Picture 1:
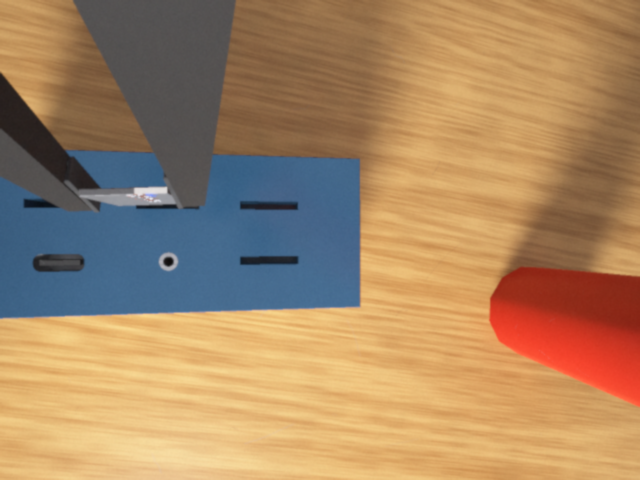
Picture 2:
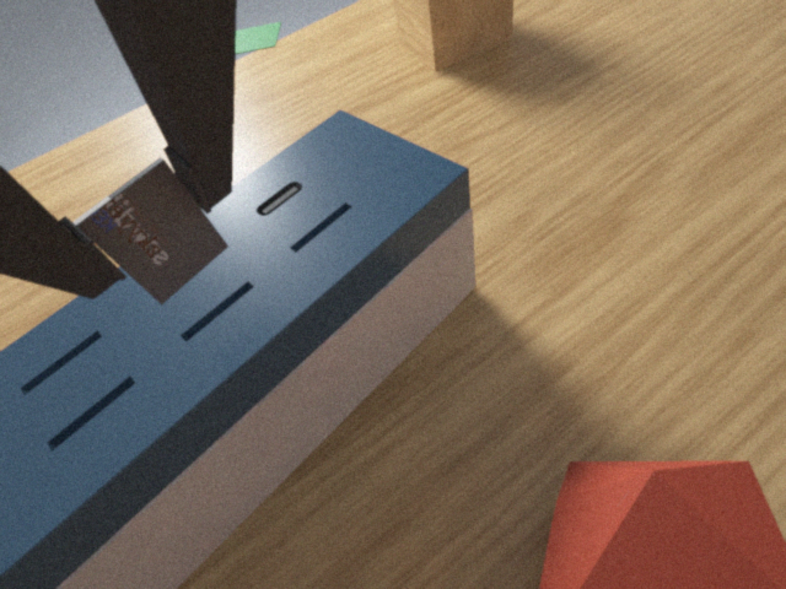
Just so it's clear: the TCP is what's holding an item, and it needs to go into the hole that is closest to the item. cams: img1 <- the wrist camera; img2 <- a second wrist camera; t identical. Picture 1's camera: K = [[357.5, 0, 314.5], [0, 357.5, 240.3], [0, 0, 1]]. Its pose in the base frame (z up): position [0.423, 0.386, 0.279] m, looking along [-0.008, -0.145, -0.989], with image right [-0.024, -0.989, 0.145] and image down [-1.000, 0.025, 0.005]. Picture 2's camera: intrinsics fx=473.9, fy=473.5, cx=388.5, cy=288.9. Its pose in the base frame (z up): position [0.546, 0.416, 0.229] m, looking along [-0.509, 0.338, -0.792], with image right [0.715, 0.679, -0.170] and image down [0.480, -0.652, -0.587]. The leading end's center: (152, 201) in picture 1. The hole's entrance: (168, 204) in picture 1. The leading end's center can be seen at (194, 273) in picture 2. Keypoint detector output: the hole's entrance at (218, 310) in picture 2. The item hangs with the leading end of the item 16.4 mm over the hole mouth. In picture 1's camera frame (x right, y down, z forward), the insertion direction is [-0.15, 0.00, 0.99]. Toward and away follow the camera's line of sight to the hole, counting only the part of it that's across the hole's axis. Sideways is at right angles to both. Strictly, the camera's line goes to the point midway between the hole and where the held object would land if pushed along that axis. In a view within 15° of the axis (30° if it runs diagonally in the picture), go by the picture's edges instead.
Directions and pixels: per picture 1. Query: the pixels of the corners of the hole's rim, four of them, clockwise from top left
(136, 199), (199, 200), (199, 209), (136, 208)
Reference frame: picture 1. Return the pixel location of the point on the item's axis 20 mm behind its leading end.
(136, 195)
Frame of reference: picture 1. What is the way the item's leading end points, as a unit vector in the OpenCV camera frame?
[-0.18, -0.01, 0.98]
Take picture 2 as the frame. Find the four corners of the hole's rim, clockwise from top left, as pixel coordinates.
(180, 335), (248, 280), (254, 286), (186, 342)
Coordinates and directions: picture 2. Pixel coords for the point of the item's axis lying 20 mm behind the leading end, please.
(151, 225)
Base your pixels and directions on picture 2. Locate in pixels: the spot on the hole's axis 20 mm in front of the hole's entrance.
(184, 269)
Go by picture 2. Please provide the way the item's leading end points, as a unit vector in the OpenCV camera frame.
[0.20, 0.56, 0.80]
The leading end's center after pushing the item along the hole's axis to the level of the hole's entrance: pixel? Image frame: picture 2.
(221, 306)
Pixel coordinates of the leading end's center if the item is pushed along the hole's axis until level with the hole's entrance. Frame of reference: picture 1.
(164, 205)
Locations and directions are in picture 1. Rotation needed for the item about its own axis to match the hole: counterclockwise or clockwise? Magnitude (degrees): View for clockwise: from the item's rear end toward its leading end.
Clockwise, 3°
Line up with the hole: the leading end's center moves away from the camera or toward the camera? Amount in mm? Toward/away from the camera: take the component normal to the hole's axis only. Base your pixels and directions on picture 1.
Toward, 1 mm
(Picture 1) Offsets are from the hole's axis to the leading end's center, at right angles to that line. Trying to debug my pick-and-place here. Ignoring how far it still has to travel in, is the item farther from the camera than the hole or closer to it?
Farther
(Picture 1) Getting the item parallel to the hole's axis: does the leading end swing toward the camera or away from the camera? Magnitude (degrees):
Toward, 2°
